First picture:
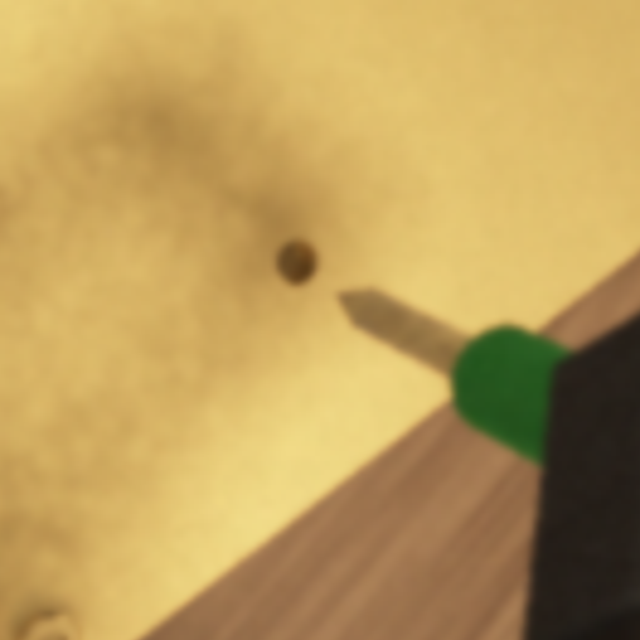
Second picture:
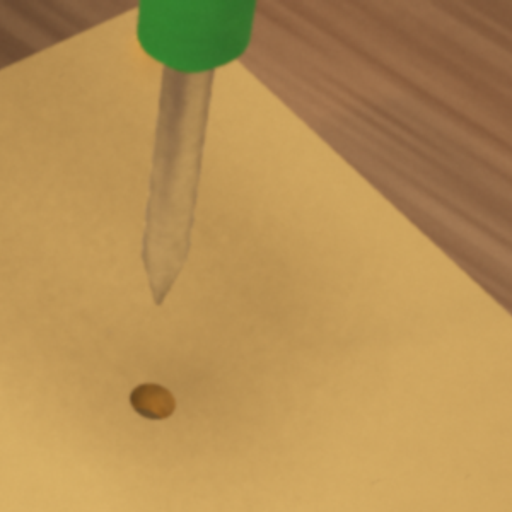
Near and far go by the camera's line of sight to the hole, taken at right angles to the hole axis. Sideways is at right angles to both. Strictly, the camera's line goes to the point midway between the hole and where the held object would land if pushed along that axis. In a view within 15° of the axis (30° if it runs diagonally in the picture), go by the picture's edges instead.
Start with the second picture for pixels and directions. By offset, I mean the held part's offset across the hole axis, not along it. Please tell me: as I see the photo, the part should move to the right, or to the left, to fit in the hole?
To the right

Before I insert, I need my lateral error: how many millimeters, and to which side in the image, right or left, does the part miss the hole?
3.0 mm, left

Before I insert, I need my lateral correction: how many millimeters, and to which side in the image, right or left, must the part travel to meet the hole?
3.0 mm, right

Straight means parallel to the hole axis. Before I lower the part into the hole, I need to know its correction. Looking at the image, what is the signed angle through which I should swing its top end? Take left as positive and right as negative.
-9°

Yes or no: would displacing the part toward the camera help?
Yes

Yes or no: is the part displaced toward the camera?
No
